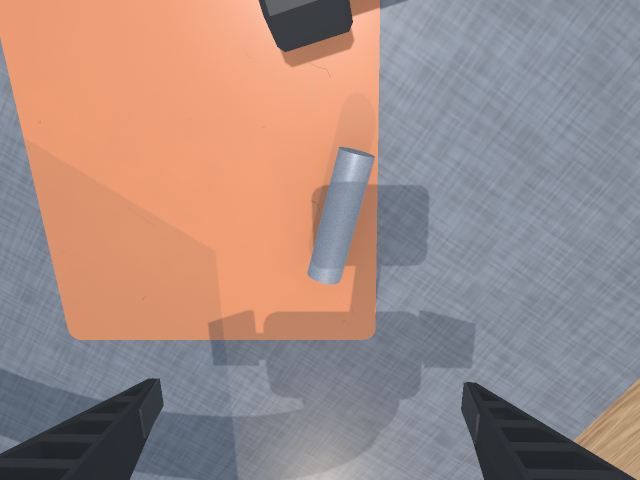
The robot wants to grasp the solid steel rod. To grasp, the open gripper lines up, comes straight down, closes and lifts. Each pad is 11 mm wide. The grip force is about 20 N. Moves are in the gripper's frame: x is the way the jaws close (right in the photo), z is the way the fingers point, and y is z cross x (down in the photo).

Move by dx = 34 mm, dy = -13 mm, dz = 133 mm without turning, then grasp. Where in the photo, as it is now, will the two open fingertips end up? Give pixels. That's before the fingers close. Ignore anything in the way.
[296, 233] and [464, 233]

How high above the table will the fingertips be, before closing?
5 mm

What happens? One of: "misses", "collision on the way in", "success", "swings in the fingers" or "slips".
success

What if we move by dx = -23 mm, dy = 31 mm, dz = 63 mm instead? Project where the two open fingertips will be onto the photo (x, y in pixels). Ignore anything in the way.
[172, 363] and [375, 365]

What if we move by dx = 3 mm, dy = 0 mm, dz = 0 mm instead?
[172, 392] and [472, 396]

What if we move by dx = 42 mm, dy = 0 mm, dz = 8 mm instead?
[287, 378] and [579, 382]

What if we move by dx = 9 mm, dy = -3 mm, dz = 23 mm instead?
[207, 347] and [472, 349]

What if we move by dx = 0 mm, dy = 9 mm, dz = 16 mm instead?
[181, 385] and [448, 388]
